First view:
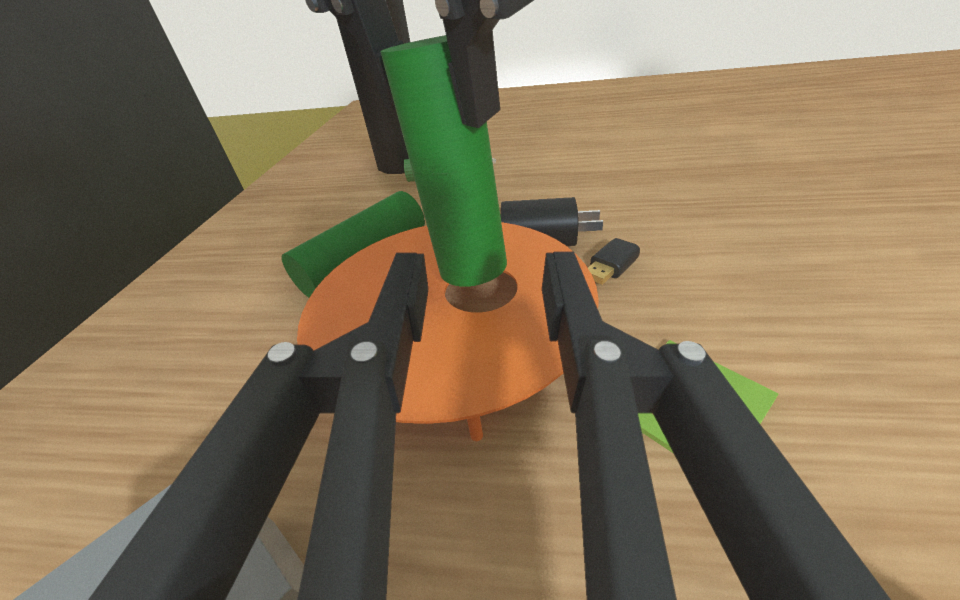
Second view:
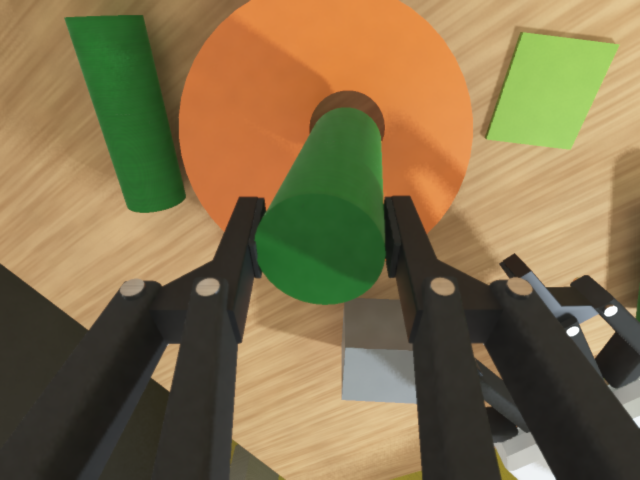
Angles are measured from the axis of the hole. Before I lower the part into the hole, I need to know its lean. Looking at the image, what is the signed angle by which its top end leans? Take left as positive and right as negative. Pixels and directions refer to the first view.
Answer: 3°
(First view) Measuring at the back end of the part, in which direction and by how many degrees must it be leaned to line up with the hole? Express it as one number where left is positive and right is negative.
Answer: -3°
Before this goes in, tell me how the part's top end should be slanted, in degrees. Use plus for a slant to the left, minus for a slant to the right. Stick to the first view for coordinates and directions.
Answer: -3°
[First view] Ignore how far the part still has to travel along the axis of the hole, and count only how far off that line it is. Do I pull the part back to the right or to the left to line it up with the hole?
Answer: right
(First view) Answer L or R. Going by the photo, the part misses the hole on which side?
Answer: L
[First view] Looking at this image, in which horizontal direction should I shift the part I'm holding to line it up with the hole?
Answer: To the right.
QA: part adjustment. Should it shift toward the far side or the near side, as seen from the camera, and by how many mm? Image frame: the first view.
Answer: Far side, 1 mm
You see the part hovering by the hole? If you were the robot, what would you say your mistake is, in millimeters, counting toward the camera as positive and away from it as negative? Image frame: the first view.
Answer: +1 mm
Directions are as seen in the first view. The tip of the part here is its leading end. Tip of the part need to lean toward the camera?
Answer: No
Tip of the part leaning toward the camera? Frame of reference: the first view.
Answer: Yes
